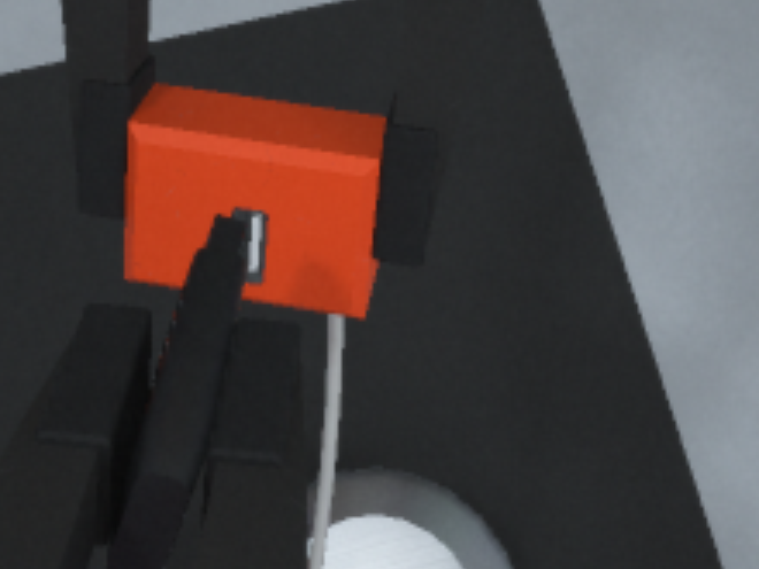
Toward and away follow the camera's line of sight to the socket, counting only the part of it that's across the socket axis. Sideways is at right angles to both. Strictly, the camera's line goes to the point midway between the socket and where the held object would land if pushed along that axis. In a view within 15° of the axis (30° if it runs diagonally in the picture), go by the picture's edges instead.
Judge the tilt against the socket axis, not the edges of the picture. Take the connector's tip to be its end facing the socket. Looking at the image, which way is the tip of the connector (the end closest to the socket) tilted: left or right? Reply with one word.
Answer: left

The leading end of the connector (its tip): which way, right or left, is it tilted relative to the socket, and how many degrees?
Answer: Left, 5.8°

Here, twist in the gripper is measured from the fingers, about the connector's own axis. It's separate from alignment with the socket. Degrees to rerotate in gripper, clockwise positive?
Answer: -13.7°

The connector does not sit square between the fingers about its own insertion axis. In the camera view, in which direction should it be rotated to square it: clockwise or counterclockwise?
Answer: Counterclockwise

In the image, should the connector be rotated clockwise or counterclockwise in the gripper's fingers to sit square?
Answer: counterclockwise

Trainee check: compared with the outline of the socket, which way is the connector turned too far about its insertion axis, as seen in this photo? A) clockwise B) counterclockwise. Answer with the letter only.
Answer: A

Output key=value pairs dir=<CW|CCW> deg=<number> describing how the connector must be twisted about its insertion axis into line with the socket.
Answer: dir=CCW deg=13.7

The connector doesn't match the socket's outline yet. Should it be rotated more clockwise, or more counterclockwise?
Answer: It should be rotated more counterclockwise.

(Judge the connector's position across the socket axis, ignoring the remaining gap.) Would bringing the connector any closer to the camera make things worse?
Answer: Yes

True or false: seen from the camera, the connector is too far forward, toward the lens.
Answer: True

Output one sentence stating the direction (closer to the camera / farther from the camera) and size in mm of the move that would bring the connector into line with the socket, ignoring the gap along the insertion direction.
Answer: Move it 11 mm farther from the camera.
